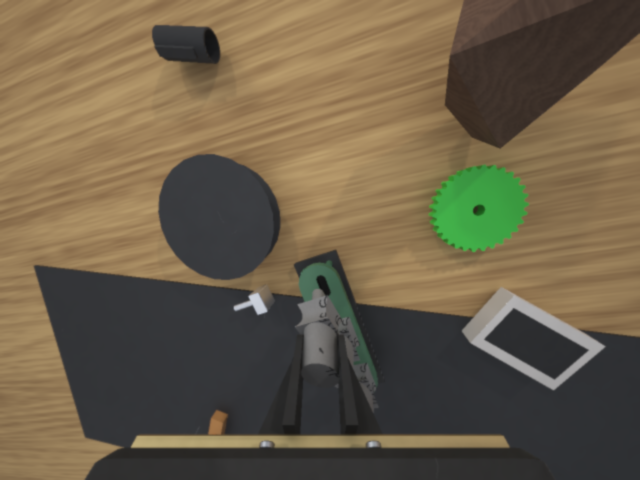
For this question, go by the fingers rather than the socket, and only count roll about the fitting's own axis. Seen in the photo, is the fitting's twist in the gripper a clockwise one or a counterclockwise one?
It's a counterclockwise twist.
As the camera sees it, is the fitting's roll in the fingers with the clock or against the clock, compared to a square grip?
against the clock
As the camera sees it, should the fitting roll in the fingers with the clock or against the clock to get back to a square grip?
with the clock
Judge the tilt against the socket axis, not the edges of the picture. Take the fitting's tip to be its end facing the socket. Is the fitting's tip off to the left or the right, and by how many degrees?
The left, 15°
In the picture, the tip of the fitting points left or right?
left
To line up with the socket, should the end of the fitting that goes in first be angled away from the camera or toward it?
away
